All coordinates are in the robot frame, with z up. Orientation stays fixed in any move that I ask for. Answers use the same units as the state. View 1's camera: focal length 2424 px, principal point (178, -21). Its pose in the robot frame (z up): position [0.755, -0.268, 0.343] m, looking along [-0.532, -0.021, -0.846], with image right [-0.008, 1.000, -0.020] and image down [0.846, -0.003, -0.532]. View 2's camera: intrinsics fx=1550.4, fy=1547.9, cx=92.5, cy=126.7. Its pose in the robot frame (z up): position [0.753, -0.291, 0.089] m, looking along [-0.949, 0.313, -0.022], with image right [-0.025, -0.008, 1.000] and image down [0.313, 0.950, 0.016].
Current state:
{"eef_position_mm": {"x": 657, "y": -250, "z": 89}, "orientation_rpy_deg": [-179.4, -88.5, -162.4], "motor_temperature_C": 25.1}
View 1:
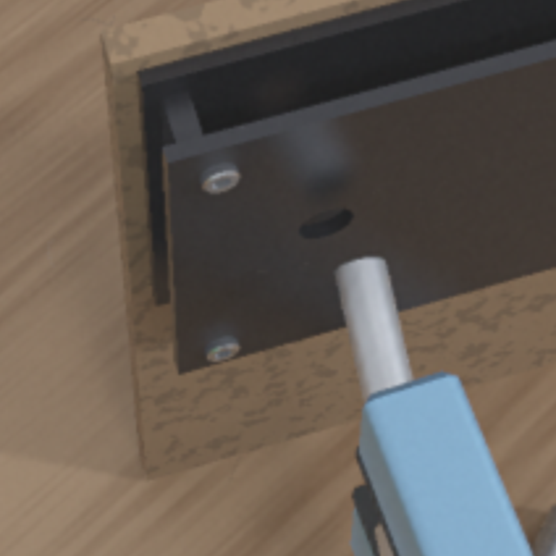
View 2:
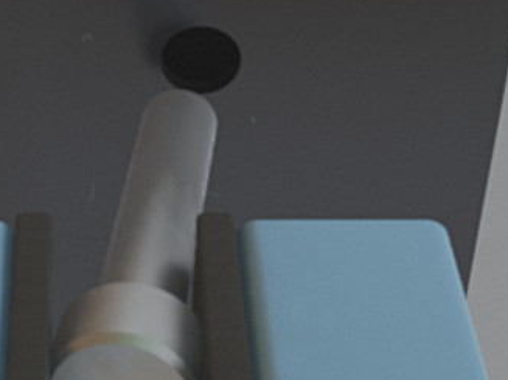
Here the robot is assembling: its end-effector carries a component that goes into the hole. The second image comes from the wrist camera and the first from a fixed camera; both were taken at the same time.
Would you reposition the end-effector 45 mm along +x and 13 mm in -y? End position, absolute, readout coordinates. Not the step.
{"x": 702, "y": -263, "z": 89}
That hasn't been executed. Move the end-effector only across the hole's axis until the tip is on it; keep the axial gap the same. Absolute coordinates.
{"x": 658, "y": -252, "z": 91}
